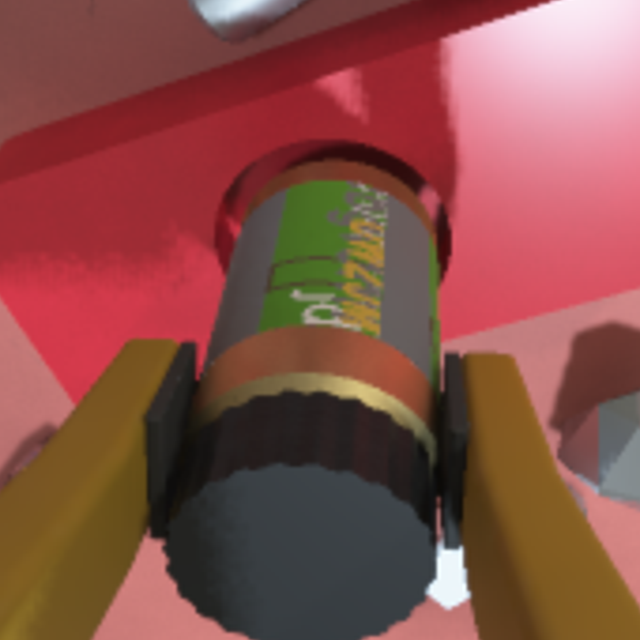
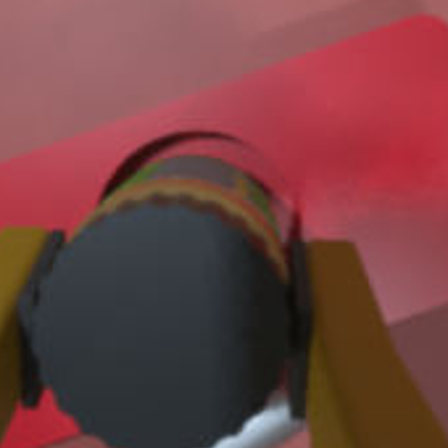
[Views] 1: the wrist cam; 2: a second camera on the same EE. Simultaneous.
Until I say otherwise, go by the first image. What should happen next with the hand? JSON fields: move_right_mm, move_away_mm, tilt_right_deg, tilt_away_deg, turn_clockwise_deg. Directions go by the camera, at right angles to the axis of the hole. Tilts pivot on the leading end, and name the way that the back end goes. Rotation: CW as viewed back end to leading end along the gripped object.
{"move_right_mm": -0.9, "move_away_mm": 1.0, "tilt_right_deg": 0, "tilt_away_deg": 0, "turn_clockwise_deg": 0}
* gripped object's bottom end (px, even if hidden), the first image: (339, 241)
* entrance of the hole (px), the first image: (333, 245)
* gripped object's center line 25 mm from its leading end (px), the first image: (328, 331)
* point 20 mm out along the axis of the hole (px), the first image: (324, 315)
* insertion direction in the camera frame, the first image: [0.00, -0.55, 0.83]
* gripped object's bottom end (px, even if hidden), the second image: (192, 239)
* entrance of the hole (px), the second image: (197, 234)
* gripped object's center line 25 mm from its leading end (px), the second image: (184, 264)
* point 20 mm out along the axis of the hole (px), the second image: (192, 253)
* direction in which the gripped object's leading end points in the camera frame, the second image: [-0.02, -0.08, 1.00]
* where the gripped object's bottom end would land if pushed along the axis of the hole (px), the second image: (192, 239)
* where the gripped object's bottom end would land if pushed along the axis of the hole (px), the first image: (339, 241)
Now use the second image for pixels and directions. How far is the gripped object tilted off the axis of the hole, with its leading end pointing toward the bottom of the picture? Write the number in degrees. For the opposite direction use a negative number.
0
